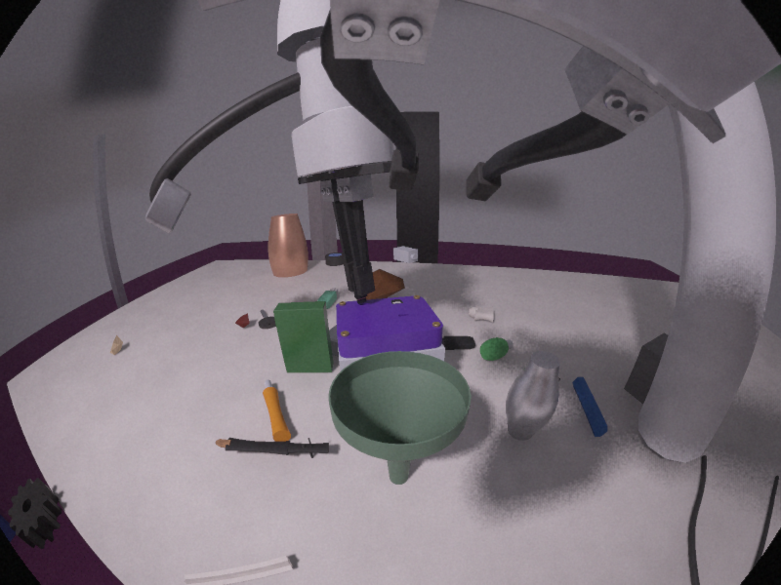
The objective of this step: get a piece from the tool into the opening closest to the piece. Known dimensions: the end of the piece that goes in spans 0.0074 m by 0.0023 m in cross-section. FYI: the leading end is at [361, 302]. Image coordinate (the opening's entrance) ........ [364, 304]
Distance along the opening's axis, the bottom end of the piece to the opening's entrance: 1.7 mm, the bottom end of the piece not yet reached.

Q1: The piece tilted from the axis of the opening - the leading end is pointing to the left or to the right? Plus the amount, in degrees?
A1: Can't tell exactly from this view: somewhere between 9° left and 20° right. A closer look or another angle would help.

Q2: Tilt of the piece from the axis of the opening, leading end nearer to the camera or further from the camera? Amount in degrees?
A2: Unclear from this view: somewhere between 3° nearer and 26° further. I'd look again from closer, or from another side.

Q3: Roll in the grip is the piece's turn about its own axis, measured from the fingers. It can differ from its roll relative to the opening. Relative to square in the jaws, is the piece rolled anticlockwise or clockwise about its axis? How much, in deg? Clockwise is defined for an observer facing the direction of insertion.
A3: Unclear from this view: probably between 45° clockwise and 7° anticlockwise. I'd look again from closer, or from another side.

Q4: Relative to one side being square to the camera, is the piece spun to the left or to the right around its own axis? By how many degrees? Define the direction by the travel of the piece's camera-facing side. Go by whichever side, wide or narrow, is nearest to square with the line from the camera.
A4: Unclear from this view: somewhere between 1° right and 53° right. A closer look or another angle would help.

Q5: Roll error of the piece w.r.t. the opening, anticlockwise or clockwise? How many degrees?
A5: Hard to tell from this view: probably between 27° clockwise and 25° anticlockwise. A closer look or another angle would help.

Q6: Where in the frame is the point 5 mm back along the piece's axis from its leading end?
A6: [361, 297]

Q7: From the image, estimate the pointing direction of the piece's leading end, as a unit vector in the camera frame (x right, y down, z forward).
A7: [0.11, 0.90, 0.43]

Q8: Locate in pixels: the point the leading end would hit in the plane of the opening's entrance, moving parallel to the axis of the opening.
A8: [362, 304]
